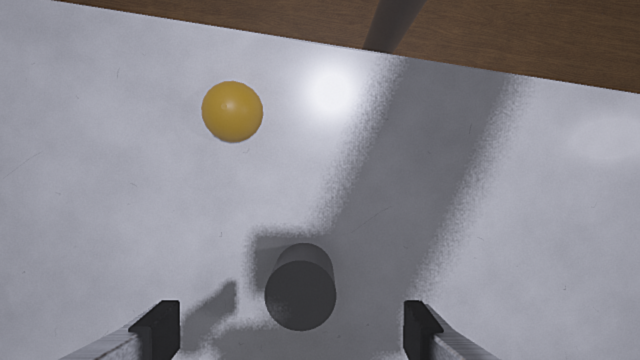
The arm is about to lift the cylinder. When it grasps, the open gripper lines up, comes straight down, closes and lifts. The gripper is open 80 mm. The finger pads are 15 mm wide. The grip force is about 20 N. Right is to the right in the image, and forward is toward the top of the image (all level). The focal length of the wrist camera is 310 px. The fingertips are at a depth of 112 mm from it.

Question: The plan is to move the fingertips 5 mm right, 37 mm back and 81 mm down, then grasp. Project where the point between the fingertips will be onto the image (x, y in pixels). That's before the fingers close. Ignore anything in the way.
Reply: [311, 316]

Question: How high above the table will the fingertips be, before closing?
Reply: 21 mm

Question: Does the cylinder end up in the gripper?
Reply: No.

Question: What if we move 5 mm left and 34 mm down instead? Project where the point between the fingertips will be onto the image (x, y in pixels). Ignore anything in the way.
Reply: [287, 288]

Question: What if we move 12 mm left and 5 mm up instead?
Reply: [254, 331]

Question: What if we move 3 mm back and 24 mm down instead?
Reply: [296, 303]
